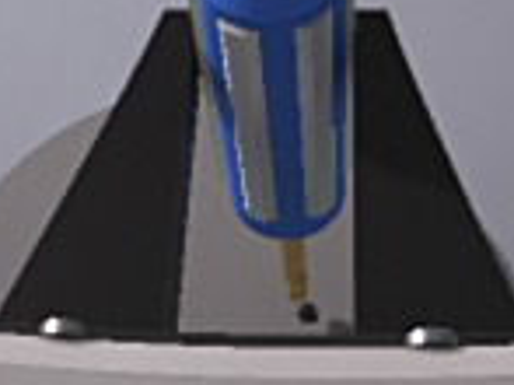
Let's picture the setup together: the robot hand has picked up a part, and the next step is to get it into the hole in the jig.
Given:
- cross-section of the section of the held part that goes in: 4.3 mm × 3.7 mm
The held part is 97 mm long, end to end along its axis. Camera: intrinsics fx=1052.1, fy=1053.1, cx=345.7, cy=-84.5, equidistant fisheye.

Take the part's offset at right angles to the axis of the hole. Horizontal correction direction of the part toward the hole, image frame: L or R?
R
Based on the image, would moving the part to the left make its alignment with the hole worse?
Yes
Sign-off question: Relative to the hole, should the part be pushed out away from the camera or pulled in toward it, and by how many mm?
In toward the camera, 2.2 mm
